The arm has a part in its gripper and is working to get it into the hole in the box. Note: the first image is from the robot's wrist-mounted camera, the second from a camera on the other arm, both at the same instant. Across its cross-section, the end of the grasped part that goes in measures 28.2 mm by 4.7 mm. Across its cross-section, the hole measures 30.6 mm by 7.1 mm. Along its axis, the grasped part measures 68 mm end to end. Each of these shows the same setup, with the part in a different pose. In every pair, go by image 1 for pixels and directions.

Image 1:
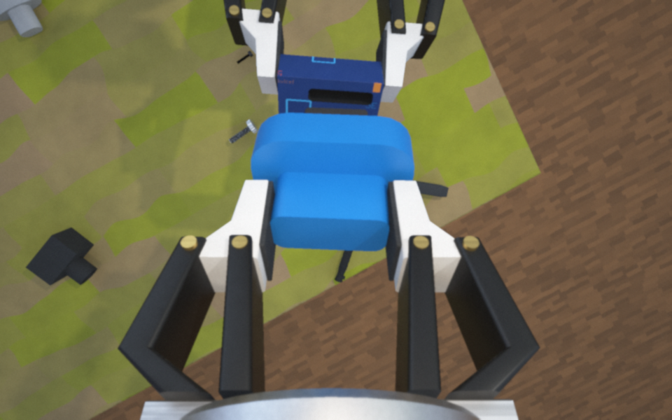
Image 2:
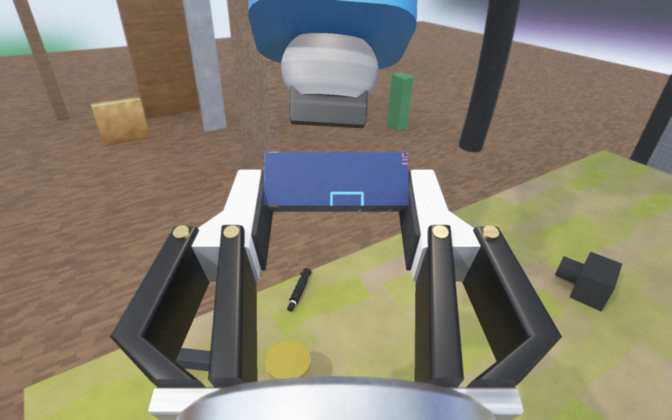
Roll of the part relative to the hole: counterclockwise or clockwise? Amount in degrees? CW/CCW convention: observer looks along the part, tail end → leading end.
4 degrees counterclockwise
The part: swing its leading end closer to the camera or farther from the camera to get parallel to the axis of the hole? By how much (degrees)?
1 degree closer
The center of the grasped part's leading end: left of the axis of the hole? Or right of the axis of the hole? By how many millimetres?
2.0 mm left
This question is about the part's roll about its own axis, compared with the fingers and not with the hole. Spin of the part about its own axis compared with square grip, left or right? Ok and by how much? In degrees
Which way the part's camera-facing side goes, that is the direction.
0 degrees
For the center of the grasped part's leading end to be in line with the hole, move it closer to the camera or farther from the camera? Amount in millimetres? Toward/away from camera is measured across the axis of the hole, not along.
0.7 mm farther
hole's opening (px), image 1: (340, 97)
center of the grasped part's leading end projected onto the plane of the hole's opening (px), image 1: (336, 95)
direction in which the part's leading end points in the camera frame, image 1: [0.04, -0.77, 0.63]

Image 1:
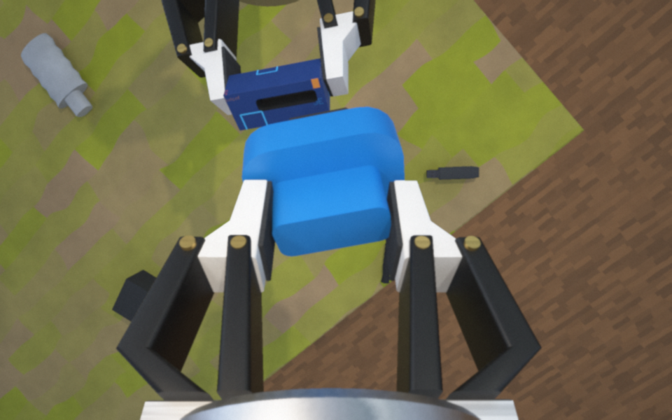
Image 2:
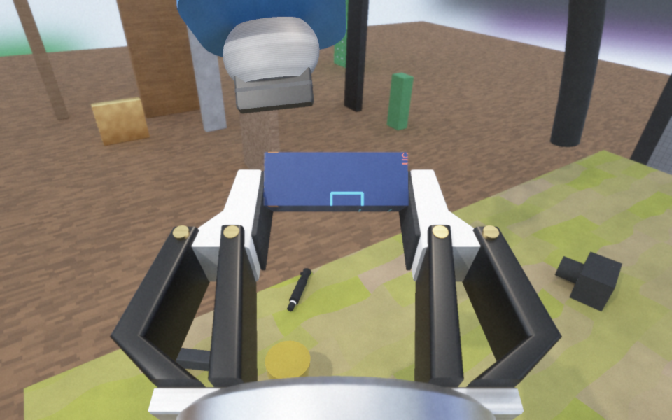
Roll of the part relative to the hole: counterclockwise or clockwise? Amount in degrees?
2 degrees clockwise
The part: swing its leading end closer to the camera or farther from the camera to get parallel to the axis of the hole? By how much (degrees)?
2 degrees closer
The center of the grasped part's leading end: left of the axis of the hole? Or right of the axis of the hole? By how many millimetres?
15.8 mm right
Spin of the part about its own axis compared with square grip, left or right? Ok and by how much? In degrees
10 degrees left
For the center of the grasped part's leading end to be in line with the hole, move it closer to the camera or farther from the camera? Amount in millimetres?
6.1 mm farther
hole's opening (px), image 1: (286, 100)
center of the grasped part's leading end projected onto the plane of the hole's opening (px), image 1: (319, 93)
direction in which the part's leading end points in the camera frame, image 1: [-0.10, -0.74, 0.66]
